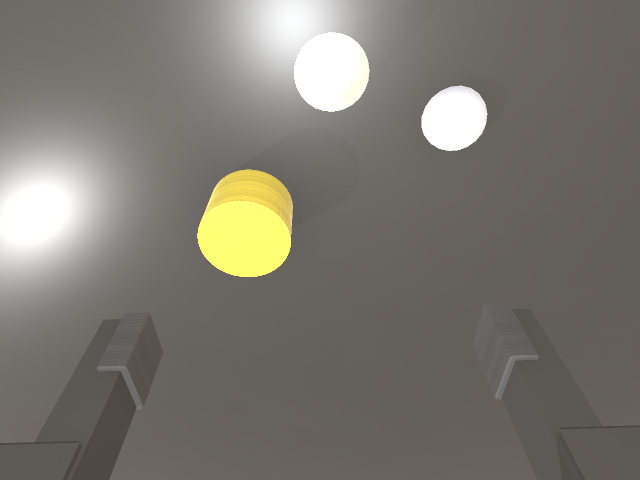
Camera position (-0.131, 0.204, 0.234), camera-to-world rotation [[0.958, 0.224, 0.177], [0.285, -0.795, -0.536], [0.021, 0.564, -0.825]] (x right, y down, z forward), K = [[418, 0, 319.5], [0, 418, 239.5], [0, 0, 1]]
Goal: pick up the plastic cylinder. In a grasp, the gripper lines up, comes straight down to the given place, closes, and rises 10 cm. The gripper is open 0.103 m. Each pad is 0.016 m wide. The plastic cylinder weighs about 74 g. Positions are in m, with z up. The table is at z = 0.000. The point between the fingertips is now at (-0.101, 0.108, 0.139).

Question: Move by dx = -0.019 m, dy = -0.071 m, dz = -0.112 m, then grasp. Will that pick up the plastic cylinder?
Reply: No.

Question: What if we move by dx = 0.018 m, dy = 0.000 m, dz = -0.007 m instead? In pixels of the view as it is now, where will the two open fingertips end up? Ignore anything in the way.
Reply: (218, 327) and (517, 319)

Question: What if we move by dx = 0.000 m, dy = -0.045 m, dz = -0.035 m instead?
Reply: (173, 342) and (402, 336)

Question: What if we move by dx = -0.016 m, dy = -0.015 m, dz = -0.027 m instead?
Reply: (132, 298) and (398, 292)
